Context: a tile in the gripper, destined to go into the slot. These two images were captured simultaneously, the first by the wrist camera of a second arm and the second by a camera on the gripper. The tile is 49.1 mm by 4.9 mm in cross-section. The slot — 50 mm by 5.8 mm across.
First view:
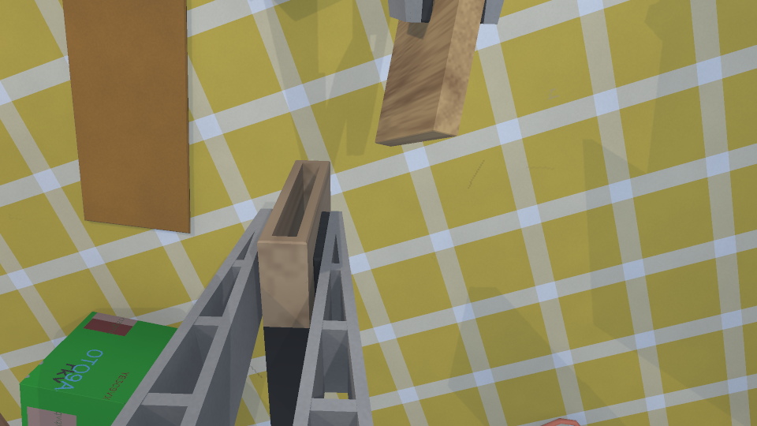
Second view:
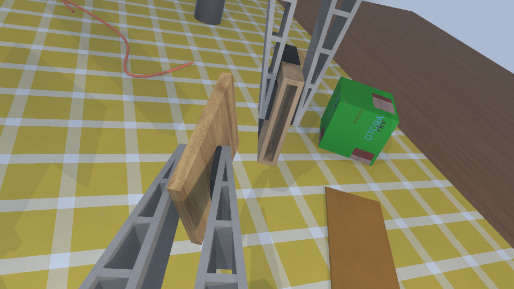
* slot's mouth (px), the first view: (300, 193)
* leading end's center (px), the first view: (407, 140)
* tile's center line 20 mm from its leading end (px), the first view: (424, 55)
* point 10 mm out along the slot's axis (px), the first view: (299, 159)
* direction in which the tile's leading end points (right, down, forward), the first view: [-0.19, 0.98, 0.04]
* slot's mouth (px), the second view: (279, 125)
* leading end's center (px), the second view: (231, 111)
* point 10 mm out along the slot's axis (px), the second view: (279, 135)
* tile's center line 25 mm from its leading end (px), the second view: (214, 154)
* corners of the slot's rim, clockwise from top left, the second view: (287, 83), (297, 86), (272, 162), (262, 160)
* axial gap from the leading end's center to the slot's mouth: 20.3 mm
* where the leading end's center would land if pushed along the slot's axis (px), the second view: (234, 93)
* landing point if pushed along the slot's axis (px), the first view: (403, 218)
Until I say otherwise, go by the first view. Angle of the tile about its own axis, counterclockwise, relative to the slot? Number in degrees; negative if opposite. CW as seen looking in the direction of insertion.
11
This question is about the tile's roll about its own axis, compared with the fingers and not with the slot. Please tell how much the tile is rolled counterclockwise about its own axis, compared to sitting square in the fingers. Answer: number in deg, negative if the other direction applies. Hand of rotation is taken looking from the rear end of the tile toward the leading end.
2
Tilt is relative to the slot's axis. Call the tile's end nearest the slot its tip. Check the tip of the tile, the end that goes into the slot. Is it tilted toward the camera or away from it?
Toward the camera
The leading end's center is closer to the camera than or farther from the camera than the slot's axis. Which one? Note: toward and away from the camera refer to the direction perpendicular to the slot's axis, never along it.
closer
